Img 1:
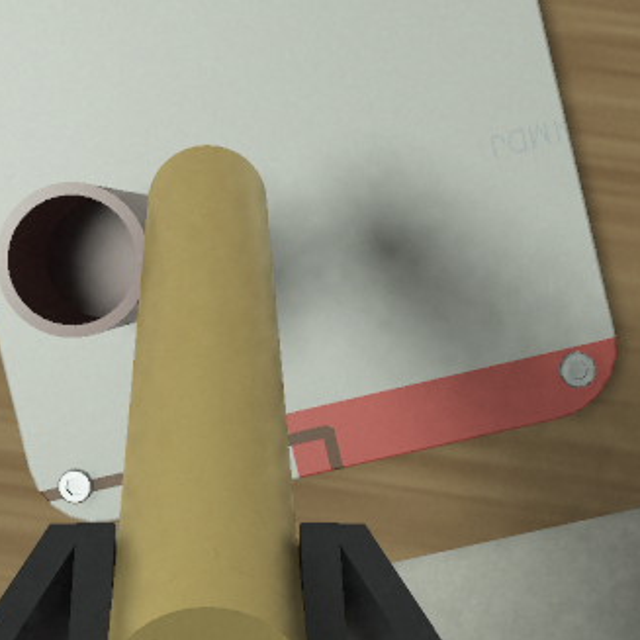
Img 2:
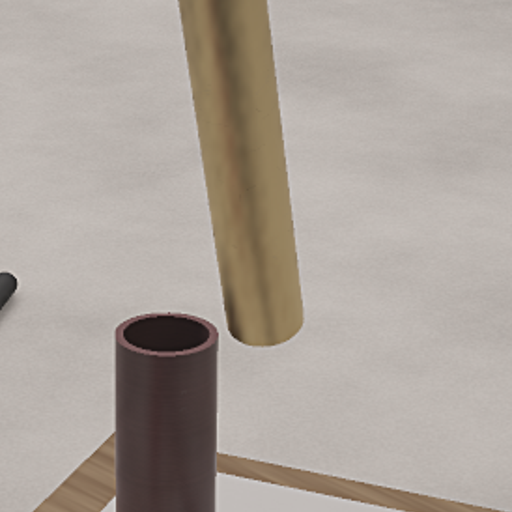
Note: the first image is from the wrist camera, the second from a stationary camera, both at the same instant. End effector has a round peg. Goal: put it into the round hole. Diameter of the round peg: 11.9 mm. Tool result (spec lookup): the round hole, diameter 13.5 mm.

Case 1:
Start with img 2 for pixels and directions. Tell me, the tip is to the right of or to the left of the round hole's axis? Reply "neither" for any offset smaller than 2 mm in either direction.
right
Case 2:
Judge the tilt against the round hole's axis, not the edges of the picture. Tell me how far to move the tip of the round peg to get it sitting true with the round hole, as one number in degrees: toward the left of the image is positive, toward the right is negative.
7°
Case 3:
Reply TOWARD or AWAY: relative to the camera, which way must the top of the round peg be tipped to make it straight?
AWAY
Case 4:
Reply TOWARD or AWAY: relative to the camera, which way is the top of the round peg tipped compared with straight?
TOWARD
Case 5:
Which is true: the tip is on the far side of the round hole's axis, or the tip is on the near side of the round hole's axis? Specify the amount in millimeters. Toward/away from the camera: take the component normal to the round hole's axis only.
near side, 3.9 mm
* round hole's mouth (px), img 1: (71, 260)
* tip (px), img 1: (207, 202)
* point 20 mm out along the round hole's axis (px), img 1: (34, 262)
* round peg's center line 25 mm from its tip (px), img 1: (207, 293)
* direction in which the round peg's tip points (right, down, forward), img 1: [0.00, -0.40, 0.92]
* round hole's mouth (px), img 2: (166, 333)
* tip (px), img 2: (265, 319)
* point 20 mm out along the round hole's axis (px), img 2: (166, 213)
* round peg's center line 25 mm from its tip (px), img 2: (248, 195)
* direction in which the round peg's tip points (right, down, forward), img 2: [0.09, 0.72, 0.69]
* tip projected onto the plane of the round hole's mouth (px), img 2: (264, 345)
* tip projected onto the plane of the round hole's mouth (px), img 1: (211, 203)
